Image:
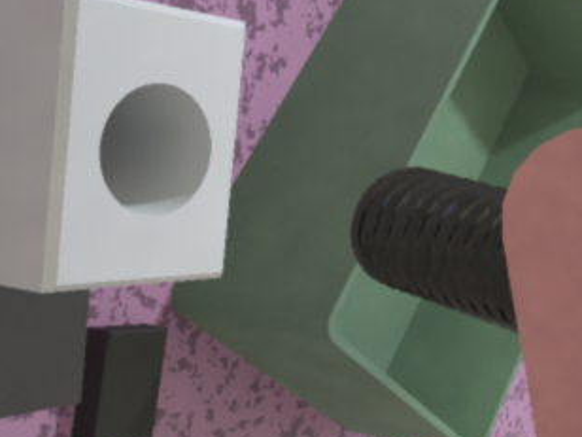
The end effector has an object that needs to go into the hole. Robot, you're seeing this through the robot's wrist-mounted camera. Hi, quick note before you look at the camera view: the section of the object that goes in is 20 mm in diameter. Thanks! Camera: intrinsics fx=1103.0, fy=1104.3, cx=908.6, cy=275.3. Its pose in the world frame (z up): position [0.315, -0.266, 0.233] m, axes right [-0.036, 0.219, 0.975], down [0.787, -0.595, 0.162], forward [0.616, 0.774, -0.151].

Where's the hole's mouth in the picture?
[158, 150]

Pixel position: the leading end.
[405, 226]

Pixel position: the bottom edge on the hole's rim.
[146, 216]

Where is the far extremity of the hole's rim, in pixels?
[210, 159]

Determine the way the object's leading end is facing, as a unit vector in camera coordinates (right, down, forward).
[-0.85, -0.22, 0.47]

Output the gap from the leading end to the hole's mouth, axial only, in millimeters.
38.4 mm

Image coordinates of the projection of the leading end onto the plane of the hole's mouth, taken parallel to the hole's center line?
[190, 189]

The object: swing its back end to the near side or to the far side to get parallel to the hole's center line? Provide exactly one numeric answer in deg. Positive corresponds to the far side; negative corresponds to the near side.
20

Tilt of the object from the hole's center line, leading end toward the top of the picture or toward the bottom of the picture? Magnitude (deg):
Up, 5°

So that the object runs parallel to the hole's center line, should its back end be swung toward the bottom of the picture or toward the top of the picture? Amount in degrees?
Up, 5°

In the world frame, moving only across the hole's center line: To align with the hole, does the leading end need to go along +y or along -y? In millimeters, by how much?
-y, 2.4 mm

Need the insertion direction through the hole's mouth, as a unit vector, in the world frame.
[0.00, 0.00, -1.00]

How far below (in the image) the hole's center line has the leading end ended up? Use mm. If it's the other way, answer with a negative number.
5.3

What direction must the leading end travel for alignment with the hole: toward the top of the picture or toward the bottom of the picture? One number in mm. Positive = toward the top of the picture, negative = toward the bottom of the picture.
5.3

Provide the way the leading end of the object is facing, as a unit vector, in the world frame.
[0.15, 0.31, -0.94]

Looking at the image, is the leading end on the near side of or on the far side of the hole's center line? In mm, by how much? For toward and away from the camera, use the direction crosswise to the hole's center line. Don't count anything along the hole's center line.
Far side, 7.4 mm

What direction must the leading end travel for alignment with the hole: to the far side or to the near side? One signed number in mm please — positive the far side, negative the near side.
-7.4

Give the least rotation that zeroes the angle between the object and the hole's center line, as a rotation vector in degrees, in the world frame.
[-18, 9, 0]

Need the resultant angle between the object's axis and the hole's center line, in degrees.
20°
